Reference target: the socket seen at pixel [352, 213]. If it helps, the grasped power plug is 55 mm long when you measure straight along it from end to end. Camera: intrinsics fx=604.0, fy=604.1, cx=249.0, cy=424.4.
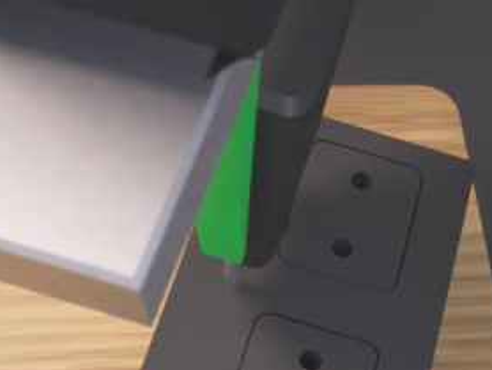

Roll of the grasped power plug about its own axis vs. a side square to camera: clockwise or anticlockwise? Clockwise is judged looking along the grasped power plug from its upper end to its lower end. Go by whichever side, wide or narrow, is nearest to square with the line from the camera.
Clockwise
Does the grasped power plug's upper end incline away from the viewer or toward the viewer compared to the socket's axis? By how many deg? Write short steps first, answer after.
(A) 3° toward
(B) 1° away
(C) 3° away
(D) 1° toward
Lower end at (247, 238)
50 mm back along its center line: (286, 29)
If it were straight, that would be at (272, 39)
The difference has a component of 13.6 px away from the viewer
At about 5.61 px/mm, that's 13.6 / 5.61 = 2.4 mm
Its upper end leans asin(2.4 / 50) = 3° that way, so its lower end points toward the viewer
Answer: C
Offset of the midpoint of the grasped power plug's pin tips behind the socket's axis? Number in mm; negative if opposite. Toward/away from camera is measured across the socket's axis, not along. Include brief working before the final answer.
Lower end at (247, 238), socket at (352, 213)
Gap along the axis ≈ 4.4 mm
Pushed straight in, it lands at (245, 249)
Its miss has a component of 62.7 px toward the viewer
Scale that way ≈ 3.78 px/mm
Offset = 62.7 / 3.78 = 16.6 mm
Answer: -16.6
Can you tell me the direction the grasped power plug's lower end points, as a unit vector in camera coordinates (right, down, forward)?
[-0.11, 0.30, 0.95]
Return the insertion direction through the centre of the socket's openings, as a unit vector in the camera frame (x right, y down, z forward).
[-0.07, 0.26, 0.96]
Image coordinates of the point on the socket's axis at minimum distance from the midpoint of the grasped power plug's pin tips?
(356, 202)
